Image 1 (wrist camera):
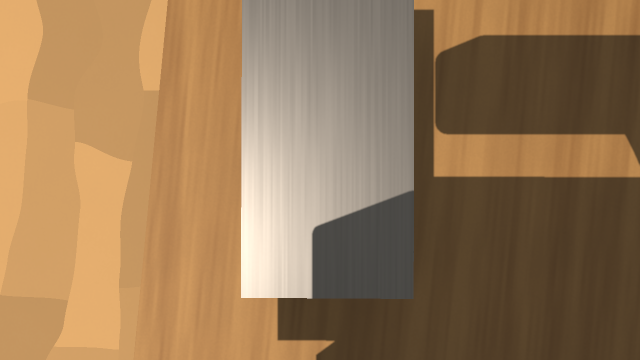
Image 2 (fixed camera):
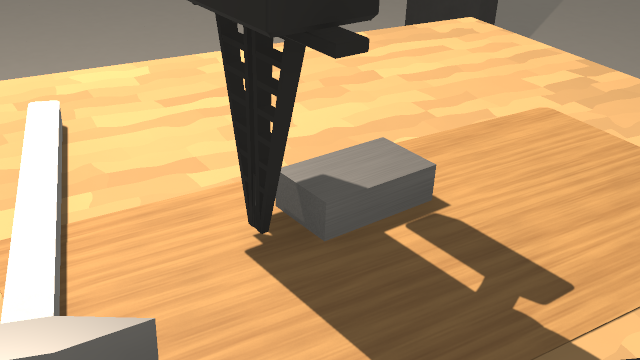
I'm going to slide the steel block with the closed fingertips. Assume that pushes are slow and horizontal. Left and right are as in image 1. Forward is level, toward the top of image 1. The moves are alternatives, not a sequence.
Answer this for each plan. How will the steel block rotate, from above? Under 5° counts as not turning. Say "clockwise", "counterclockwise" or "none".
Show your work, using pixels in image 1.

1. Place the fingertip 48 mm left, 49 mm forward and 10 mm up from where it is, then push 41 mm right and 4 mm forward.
Center of mass: [327, 149]
Path: [155, 210] to [300, 198]
Looking along the push, its line passes 13 mm right of the center of mass.
Pushing on the right turns it counterclockwise.
Answer: counterclockwise

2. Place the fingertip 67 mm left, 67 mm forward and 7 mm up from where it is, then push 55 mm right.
Center of mass: [327, 149]
Path: [95, 148] to [287, 148]
The line of the push goes through the center of mass.
That leaves almost no lever to turn it.
Answer: none

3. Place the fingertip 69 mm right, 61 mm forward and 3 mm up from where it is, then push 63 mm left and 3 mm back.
Center of mass: [327, 149]
Path: [561, 168] to [347, 180]
Looking along the push, its line passes 9 mm left of the center of mass.
Pushing on the left turns it clockwise.
Answer: clockwise
